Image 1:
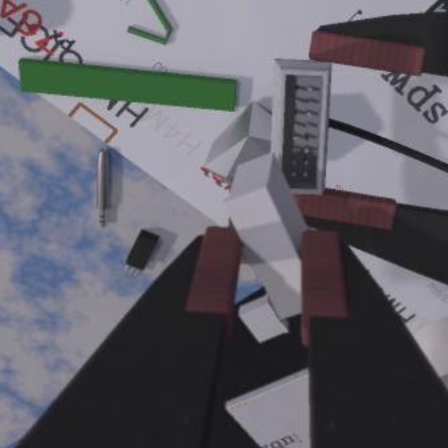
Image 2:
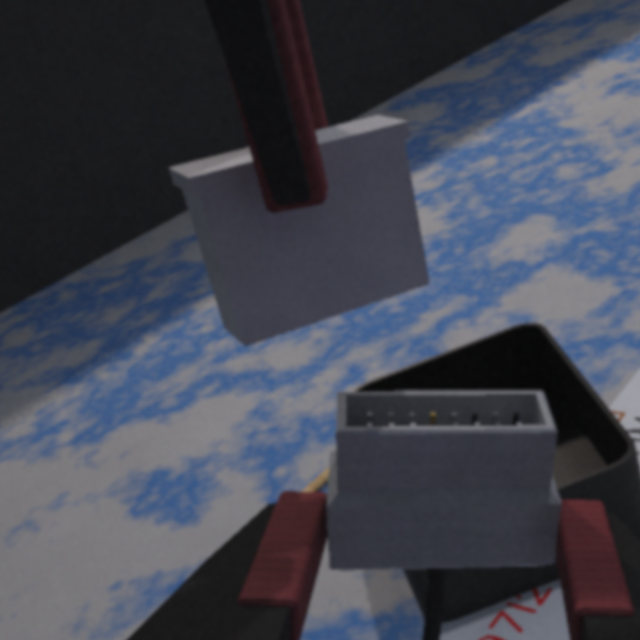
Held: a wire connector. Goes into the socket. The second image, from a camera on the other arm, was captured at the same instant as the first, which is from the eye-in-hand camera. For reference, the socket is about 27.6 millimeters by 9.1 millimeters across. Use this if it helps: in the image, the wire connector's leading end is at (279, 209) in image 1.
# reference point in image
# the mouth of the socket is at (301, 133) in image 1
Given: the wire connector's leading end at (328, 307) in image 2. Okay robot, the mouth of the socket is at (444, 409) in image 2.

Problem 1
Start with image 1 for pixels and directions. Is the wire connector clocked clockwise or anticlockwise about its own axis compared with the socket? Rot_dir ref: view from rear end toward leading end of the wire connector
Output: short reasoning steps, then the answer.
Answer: Across its leading end, its midline runs from (262, 216) to (296, 203)
Matched to the socket, that would run from (261, 208) to (298, 210)
So it's rolled about 25° anticlockwise
Final answer: anticlockwise

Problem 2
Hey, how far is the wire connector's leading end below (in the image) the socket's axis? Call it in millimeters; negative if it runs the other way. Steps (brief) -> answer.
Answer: Leading end at (279, 209), socket at (301, 133)
Gap along the axis ≈ 13.2 mm
Pushed straight in, it lands at (279, 196)
Its miss has a component of 63.0 px toward the bottom of the picture
Scale that way ≈ 4.05 px/mm
Offset = 63.0 / 4.05 = 15.6 mm
Final answer: 15.6

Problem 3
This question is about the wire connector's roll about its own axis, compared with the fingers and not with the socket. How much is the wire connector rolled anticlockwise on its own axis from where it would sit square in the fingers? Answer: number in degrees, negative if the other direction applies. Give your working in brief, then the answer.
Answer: Across its leading end, its midline runs from (262, 216) to (296, 203)
Square in the fingers, that would run from (261, 208) to (298, 210)
So it's rolled about 25° anticlockwise
Final answer: 25

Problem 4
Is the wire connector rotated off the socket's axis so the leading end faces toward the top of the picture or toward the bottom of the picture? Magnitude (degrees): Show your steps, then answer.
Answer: Leading end at (279, 209)
20 mm back along its center line: (274, 252)
If it were straight, that would be at (280, 235)
The difference has a component of 18.0 px toward the bottom of the picture
At about 4.81 px/mm, that's 18.0 / 4.81 = 3.7 mm
Its rear end leans asin(3.7 / 20) = 11° that way, so its leading end points toward the top of the picture
Final answer: up, 11 degrees

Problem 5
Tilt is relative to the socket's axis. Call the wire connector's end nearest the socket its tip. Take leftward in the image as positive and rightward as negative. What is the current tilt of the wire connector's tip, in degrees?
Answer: -4°

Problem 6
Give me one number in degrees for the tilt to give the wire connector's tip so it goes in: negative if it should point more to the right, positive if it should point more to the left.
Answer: +4°
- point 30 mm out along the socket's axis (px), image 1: (307, 154)
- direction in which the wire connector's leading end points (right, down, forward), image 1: [0.03, -0.40, 0.92]
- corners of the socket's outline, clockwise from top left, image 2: (346, 394), (536, 393), (546, 425), (345, 426)
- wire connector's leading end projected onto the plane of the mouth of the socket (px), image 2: (332, 393)

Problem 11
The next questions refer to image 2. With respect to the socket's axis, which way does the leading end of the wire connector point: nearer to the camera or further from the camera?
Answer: nearer

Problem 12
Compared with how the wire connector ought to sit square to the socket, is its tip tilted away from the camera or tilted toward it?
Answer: Toward it
